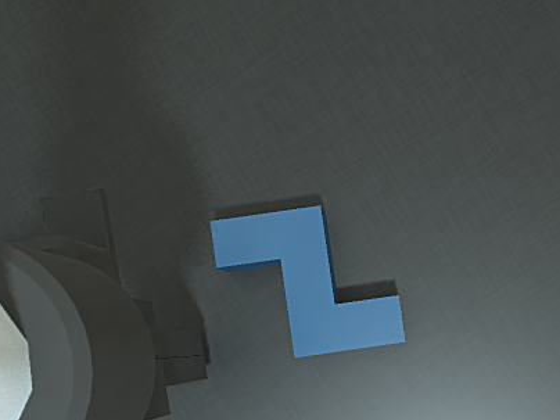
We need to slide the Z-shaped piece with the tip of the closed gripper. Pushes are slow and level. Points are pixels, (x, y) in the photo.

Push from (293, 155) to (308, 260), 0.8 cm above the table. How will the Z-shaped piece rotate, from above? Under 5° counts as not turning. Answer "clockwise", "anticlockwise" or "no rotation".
no rotation
